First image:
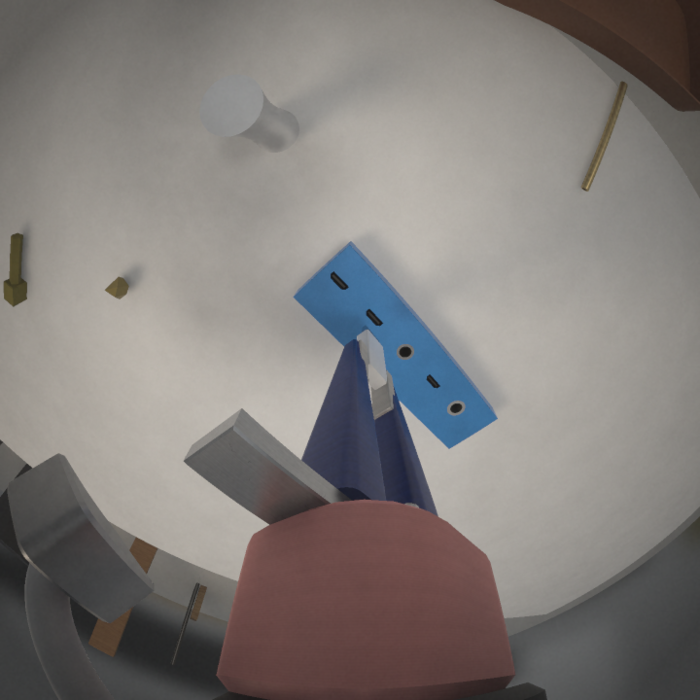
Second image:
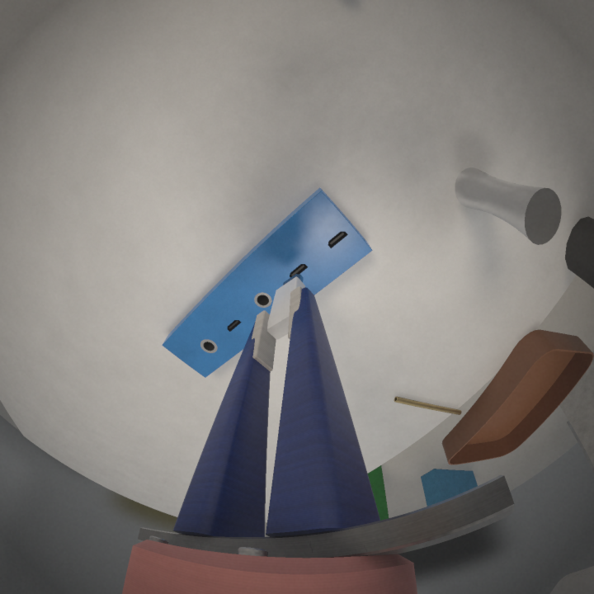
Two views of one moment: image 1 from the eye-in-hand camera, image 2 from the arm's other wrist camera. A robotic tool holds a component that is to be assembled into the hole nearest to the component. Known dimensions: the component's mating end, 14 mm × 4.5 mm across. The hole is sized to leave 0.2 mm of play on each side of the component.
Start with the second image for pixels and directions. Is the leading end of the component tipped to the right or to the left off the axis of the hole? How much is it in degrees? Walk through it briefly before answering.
Leading end at [291, 280]
30 mm back along its center line: [286, 308]
If it were straight, that would be at [289, 307]
The difference has a component of 1.9 px to the left
At about 1.95 px/mm, that's 1.9 / 1.95 = 1.0 mm
Its back end leans asin(1.0 / 30) = 2° that way, so its leading end points to the right
Answer: Right, 2°
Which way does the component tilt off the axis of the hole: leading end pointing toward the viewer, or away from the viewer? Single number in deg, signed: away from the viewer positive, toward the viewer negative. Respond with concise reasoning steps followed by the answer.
Leading end at [291, 280]
30 mm back along its center line: [286, 308]
If it were straight, that would be at [289, 307]
The difference has a component of 1.7 px away from the viewer
At about 1.64 px/mm, that's 1.7 / 1.64 = 1.0 mm
Its back end leans asin(1.0 / 30) = 2° that way, so its leading end points toward the viewer
Answer: -2
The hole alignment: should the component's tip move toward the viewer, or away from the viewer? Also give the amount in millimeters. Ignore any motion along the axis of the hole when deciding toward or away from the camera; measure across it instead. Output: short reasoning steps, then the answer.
The second image: leading end at [291, 280], hole at [297, 271]
The first image: leading end at [369, 334], hole at [373, 318]
Let g be the gap along the axis, d the offset away from the second image's camera, and s the offset to the right in the second image
s ≈ -3.1 mm
In the second image it looks 6.1 mm out along the axis: 0.42 g + 0.91 d + 0.02 s = 6.1
In the first image it looks -3.1 mm across the axis (right is positive): 0.99 d + 0.16 s = -3.1
Solving: g = 20.4 mm, d = -2.6 mm
Answer: Away, 2.6 mm
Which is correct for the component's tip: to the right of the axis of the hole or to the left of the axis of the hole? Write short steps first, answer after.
Leading end at [291, 280], hole at [297, 271]
Gap along the axis ≈ 20.1 mm
Pushed straight in, it lands at [293, 267]
Its miss has a component of 4.7 px to the left
Scale that way ≈ 1.49 px/mm
Offset = 4.7 / 1.49 = 3.2 mm
Answer: Left
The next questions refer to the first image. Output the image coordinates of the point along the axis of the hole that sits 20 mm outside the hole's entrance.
[374, 330]
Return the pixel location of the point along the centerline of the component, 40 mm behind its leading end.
[372, 370]
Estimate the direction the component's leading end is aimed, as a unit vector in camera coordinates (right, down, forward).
[0.02, -0.51, 0.86]
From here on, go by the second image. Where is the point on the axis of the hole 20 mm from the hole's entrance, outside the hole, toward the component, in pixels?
[296, 284]
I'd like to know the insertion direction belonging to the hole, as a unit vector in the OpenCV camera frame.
[0.04, -0.51, 0.86]
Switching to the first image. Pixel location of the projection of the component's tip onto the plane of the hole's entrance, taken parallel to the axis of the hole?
[369, 322]
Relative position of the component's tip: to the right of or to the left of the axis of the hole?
Left
